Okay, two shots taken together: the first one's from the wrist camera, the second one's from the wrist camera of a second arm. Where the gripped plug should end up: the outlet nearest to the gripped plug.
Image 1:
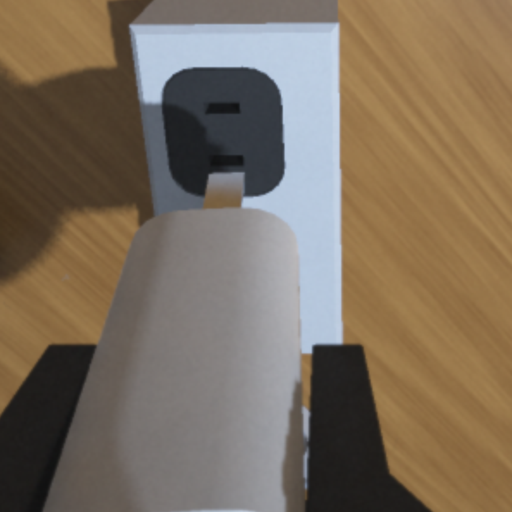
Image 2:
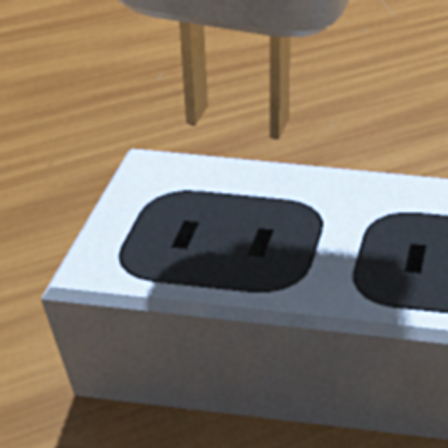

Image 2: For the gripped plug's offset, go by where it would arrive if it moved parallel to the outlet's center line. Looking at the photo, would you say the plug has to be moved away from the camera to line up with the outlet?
No
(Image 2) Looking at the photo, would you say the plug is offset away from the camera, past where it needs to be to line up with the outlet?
Yes
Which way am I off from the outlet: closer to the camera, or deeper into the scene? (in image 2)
Deeper into the scene.
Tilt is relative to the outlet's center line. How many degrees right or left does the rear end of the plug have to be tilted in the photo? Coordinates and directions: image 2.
5° left.
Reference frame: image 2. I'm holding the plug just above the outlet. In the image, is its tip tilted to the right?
No
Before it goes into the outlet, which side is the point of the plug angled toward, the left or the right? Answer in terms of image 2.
It's angled toward the left.
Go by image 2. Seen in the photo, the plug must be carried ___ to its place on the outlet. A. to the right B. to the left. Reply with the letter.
B
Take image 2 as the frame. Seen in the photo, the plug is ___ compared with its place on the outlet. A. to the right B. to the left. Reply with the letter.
A
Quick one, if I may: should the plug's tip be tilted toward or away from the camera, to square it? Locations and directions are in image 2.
Away
